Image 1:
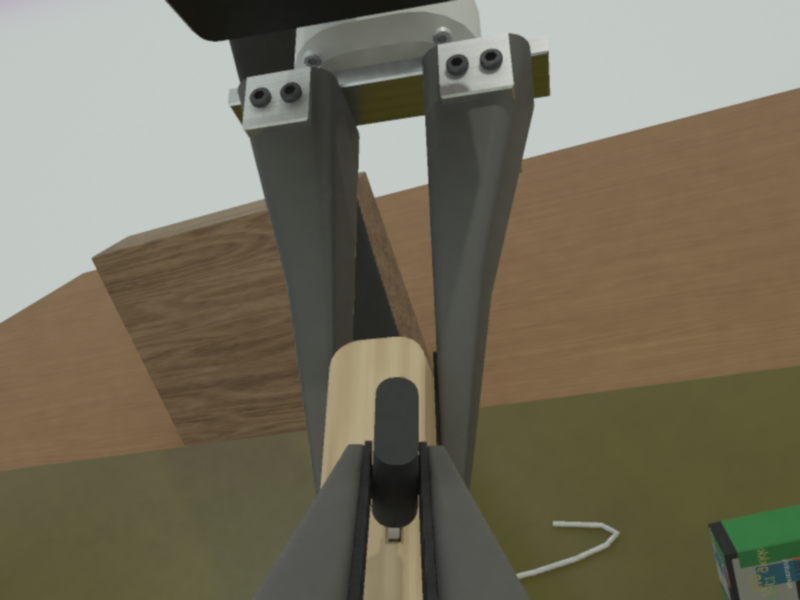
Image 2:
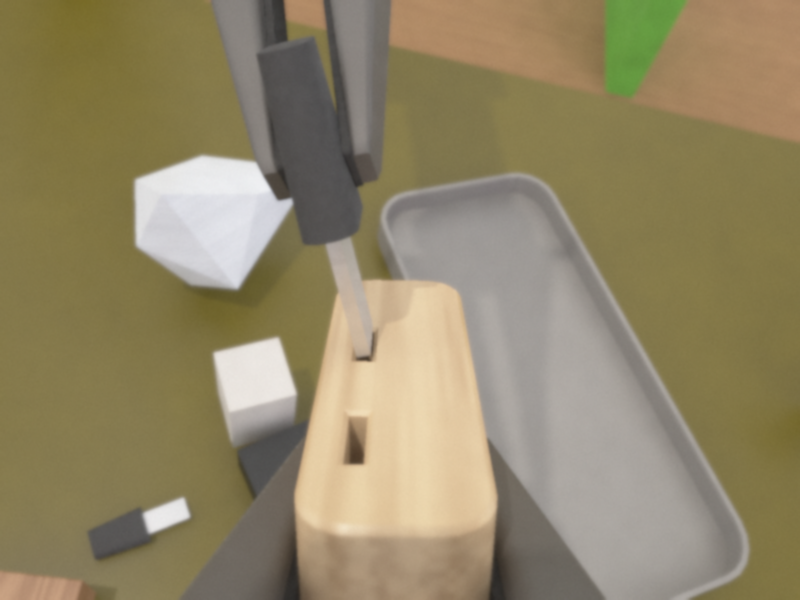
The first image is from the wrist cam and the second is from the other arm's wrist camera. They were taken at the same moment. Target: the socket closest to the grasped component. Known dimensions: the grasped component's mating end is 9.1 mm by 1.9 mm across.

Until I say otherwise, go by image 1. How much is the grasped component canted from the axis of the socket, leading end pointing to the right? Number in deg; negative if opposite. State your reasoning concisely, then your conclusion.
Leading end at [394, 513]
30 mm back along its center line: [395, 447]
If it were straight, that would be at [349, 450]
The difference has a component of 45.7 px to the right
At about 6.79 px/mm, that's 45.7 / 6.79 = 6.7 mm
Its tail end leans asin(6.7 / 30) = 13° that way, so its leading end points to the left
Answer: -13

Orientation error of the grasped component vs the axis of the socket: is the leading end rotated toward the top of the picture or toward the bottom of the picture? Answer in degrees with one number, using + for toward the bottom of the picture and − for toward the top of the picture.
0
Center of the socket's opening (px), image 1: [394, 514]
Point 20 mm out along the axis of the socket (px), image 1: [366, 475]
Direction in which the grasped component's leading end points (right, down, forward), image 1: [-0.01, 0.56, 0.83]
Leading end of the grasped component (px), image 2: [365, 341]
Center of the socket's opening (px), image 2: [365, 343]
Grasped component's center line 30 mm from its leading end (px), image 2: [308, 125]
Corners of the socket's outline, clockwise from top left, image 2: [359, 328], [374, 328], [372, 359], [355, 359]
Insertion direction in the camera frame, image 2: [-0.01, 0.91, 0.40]
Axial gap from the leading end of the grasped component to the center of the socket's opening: 0.3 mm
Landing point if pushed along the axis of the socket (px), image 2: [365, 343]
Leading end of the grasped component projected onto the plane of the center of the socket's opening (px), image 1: [394, 513]
